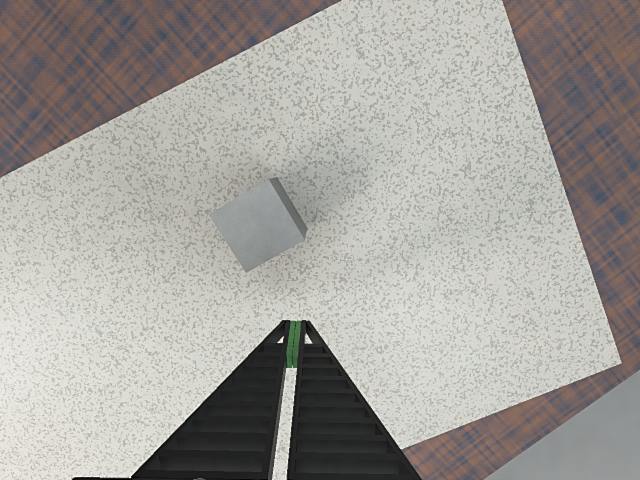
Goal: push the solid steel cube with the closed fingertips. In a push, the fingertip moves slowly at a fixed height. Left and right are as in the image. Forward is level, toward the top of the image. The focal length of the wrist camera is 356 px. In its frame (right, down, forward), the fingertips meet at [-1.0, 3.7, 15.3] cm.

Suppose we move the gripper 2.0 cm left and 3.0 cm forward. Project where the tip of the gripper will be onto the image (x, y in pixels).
[247, 257]

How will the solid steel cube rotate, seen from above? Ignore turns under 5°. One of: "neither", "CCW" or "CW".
CW

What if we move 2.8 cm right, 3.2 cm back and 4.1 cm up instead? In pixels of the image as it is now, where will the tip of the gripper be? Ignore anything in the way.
[371, 465]

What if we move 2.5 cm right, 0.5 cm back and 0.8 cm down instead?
[351, 328]

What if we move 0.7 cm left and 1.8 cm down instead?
[284, 309]

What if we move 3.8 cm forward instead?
[294, 238]
